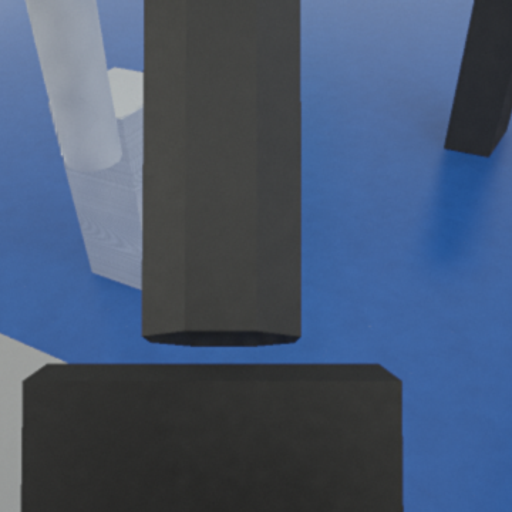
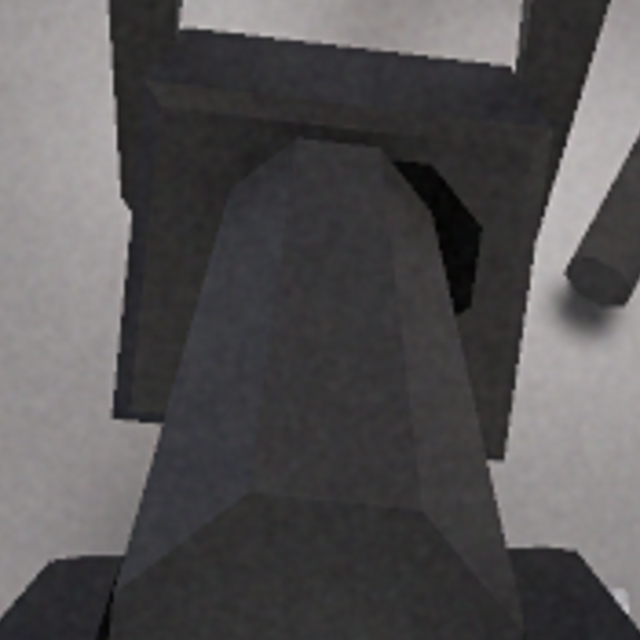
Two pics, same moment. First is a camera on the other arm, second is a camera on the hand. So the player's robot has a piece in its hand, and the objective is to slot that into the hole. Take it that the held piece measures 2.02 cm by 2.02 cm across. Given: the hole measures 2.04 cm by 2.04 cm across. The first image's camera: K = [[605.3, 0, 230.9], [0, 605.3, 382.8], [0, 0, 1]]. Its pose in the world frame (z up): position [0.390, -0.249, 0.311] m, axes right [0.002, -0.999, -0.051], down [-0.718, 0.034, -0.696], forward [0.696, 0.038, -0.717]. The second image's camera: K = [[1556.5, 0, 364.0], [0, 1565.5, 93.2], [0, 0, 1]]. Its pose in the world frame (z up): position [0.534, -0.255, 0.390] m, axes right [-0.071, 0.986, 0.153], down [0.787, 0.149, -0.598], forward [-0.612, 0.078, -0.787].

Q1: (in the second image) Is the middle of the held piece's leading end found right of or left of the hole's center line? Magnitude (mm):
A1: 5.3 mm left
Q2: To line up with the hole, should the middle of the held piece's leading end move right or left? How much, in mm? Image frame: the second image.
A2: 5.3 mm right
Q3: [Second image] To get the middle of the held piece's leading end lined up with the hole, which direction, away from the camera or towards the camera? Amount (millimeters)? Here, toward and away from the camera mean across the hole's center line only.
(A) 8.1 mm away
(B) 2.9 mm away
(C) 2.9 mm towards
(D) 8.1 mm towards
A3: B
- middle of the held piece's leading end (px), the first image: [221, 339]
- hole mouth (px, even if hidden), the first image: [180, 370]
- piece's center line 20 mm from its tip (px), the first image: [222, 191]
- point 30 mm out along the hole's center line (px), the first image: [181, 152]
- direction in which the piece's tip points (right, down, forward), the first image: [0.00, 1.00, -0.03]
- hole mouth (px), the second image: [378, 256]
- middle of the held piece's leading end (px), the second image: [326, 241]
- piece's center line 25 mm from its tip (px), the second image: [323, 321]
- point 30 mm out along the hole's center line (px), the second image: [388, 357]
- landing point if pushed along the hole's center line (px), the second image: [326, 230]
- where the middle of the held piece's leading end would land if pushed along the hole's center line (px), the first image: [221, 369]
